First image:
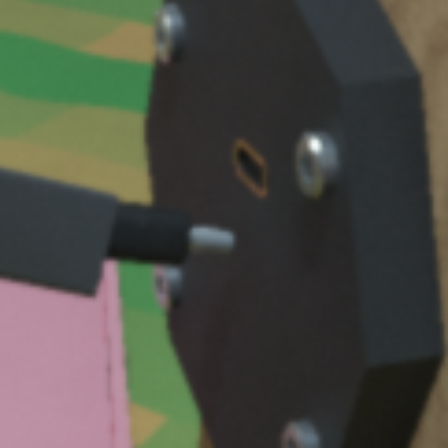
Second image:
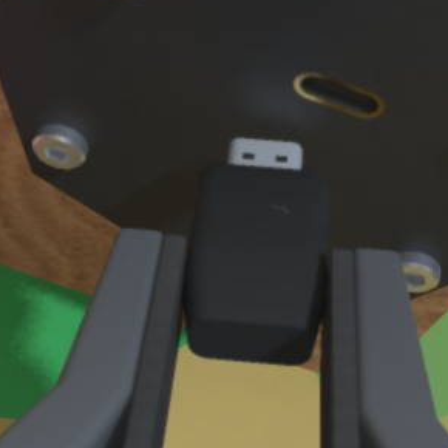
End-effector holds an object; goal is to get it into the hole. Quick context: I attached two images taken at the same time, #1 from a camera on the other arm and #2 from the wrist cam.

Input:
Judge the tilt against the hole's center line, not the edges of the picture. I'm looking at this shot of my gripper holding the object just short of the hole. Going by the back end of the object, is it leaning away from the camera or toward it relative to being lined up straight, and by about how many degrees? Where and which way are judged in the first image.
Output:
Toward the camera, 9°
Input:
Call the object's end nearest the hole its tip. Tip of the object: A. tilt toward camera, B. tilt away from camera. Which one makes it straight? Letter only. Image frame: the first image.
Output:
A
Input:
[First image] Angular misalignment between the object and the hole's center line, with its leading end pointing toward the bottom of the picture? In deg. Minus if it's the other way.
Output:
12
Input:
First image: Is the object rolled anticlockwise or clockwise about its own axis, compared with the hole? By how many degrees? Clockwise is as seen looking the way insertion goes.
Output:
Anticlockwise, 17°
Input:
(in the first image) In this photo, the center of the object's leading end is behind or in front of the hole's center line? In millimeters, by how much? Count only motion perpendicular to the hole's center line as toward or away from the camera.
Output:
Behind, 8.4 mm
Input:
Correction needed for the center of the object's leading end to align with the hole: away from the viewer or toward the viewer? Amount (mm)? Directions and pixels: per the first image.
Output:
Toward, 8.4 mm
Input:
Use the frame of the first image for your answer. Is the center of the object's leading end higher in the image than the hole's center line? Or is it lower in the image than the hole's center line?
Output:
Lower
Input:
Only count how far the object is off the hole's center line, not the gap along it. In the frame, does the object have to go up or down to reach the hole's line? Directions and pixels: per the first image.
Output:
It has to go up in the frame.
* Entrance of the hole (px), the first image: x=251, y=168
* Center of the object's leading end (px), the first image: x=219, y=241
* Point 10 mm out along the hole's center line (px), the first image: x=167, y=178
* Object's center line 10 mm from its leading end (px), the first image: x=142, y=233
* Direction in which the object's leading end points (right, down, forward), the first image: [0.91, 0.02, 0.42]
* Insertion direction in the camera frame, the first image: [0.95, -0.17, 0.24]
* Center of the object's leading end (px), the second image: x=265, y=147
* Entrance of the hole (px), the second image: x=339, y=95
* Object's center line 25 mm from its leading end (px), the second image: x=252, y=309
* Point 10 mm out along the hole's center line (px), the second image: x=325, y=168
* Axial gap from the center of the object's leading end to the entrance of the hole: 2.0 mm
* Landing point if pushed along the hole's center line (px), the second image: x=269, y=134
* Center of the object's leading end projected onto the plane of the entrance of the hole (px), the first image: x=234, y=239
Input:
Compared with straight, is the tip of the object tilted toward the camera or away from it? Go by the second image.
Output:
The tip is tilted 14° away from the camera.
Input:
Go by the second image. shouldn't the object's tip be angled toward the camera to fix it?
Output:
yes
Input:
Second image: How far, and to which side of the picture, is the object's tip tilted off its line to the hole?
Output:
6° to the left
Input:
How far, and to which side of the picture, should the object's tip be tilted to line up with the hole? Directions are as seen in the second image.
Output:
6° to the right
